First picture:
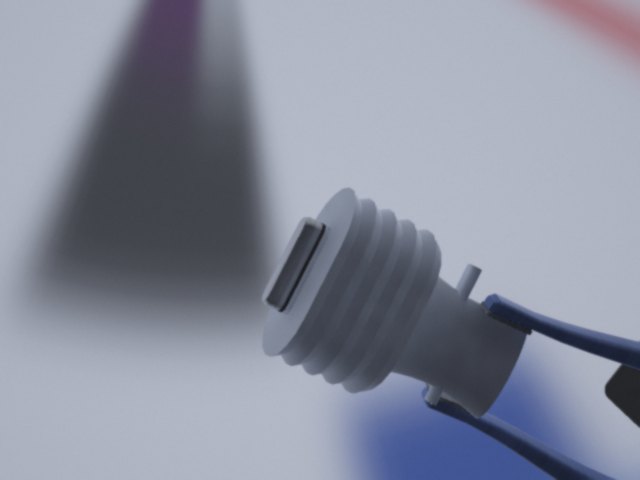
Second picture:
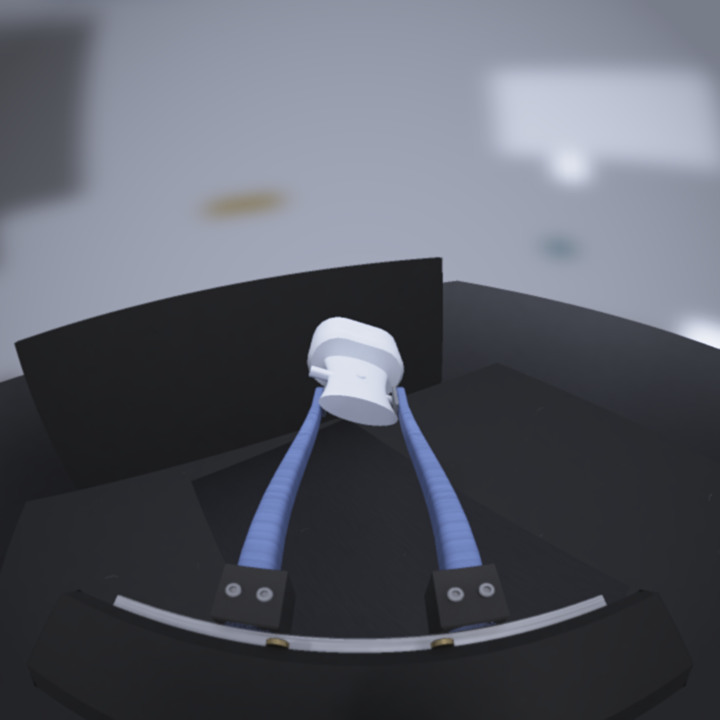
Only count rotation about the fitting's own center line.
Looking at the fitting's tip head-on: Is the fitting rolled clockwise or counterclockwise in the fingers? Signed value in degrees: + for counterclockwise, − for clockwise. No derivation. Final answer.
19
